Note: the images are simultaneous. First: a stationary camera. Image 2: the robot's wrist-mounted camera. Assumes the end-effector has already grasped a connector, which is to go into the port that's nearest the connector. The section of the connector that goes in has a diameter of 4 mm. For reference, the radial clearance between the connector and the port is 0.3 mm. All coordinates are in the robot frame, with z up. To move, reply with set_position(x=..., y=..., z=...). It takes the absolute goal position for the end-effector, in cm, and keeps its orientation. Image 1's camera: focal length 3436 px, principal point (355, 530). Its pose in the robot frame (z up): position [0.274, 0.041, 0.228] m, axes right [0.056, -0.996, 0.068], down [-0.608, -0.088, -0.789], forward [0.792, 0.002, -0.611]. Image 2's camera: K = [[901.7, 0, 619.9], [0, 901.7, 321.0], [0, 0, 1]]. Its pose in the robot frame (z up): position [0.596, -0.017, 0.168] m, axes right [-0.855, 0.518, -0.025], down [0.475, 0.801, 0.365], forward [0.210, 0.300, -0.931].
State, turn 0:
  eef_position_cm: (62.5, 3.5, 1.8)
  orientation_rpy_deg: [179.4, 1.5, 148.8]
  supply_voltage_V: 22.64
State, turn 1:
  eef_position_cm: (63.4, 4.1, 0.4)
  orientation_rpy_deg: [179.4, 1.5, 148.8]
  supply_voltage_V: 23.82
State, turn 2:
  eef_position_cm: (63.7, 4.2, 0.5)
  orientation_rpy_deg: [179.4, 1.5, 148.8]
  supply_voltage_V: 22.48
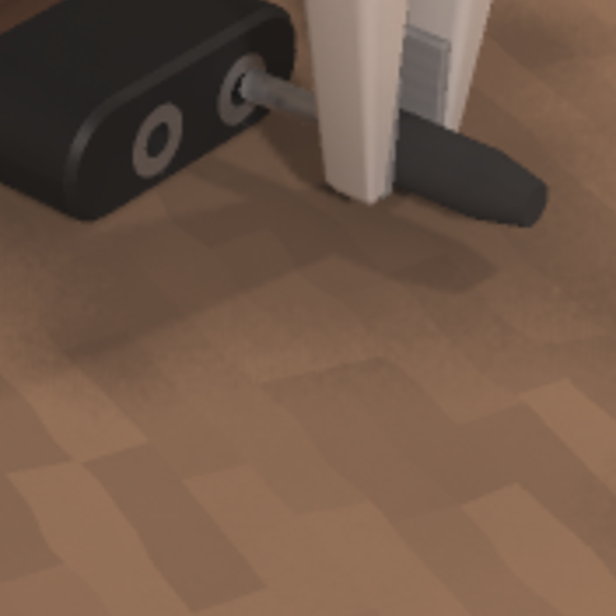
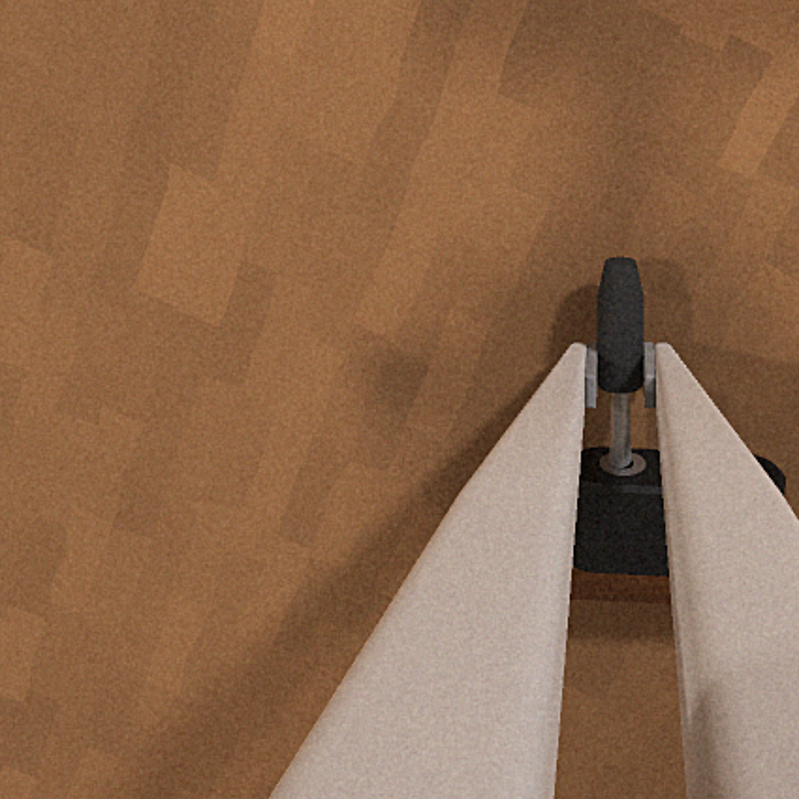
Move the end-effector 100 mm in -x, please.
set_position(x=53.7, y=4.2, z=0.5)

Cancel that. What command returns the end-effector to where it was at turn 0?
set_position(x=62.5, y=3.5, z=1.8)

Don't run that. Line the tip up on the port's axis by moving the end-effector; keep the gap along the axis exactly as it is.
set_position(x=63.7, y=4.2, z=0.4)
